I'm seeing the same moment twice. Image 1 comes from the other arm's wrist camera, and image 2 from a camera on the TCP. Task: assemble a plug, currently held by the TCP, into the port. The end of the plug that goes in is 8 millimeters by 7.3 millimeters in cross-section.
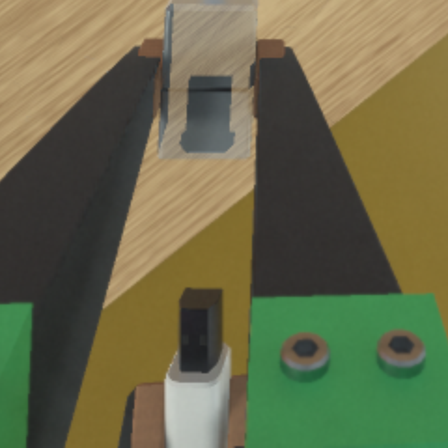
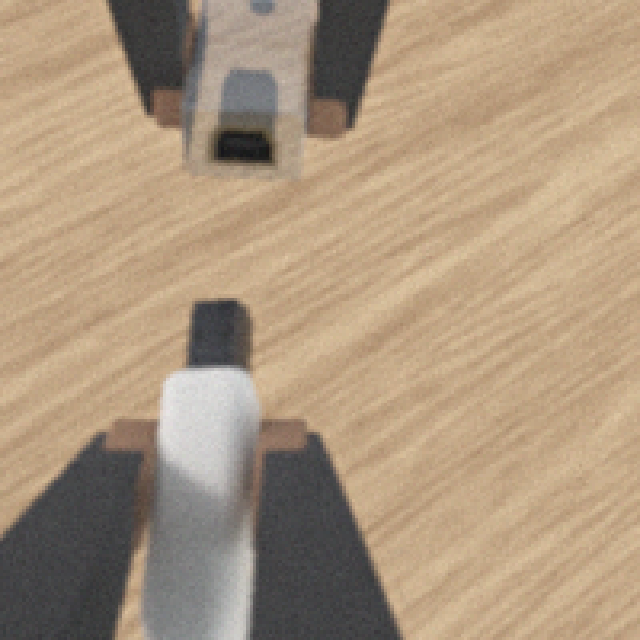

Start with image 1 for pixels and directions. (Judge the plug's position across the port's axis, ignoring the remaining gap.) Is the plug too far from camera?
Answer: No

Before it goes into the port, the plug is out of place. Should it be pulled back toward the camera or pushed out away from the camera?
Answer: Pushed out

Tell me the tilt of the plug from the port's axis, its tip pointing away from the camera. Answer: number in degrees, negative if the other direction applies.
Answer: 2

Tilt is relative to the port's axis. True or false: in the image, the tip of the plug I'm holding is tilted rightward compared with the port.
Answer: False

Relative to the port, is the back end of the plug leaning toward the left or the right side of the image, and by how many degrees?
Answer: Toward the right side, 3 degrees

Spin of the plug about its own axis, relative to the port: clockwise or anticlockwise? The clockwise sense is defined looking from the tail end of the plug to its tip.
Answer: Anticlockwise

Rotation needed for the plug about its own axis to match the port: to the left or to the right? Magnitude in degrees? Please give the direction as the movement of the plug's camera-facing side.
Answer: 10 degrees right

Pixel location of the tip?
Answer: x=199, y=298

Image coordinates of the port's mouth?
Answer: x=207, y=141

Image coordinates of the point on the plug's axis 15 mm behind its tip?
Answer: x=198, y=376

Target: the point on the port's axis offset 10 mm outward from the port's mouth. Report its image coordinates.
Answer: x=204, y=191

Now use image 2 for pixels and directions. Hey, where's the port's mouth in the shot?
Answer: x=242, y=146

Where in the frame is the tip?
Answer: x=220, y=312

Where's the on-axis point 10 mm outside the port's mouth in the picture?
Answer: x=235, y=200

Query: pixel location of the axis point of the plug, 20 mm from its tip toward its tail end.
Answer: x=208, y=451

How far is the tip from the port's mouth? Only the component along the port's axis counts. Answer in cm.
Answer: 3.00 cm

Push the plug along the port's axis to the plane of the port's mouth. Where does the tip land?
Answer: x=243, y=137

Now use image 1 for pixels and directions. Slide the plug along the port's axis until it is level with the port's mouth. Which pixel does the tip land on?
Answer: x=207, y=146

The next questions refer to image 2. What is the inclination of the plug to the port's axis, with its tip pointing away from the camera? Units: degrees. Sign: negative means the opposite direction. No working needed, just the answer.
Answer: 2

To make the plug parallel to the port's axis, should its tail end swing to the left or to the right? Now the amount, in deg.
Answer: 3 degrees left

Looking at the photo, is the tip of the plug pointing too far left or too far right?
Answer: It's pointing too far left.
